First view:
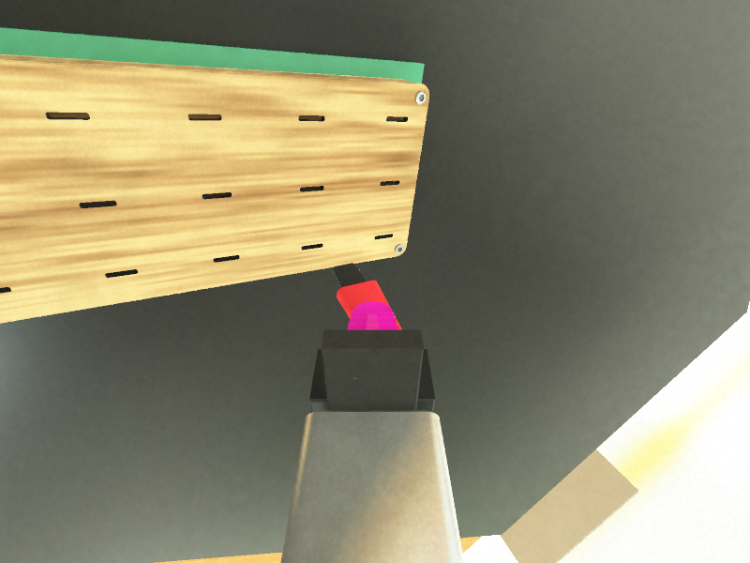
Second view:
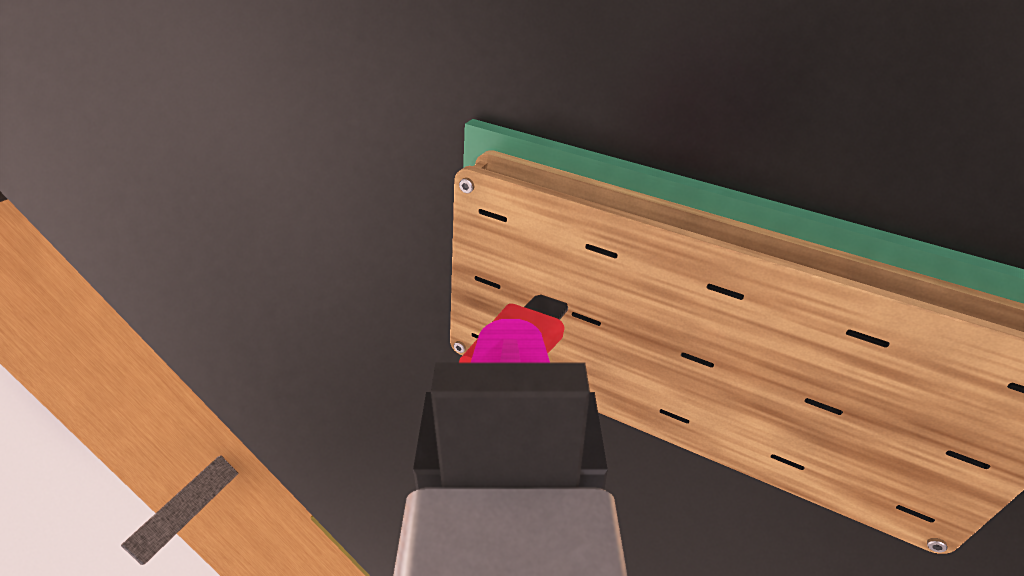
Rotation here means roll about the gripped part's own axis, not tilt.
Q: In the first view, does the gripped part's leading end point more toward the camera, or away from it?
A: Away
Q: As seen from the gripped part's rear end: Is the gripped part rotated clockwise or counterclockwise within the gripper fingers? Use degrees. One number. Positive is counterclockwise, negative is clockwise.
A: -3
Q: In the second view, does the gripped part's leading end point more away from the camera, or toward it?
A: Away
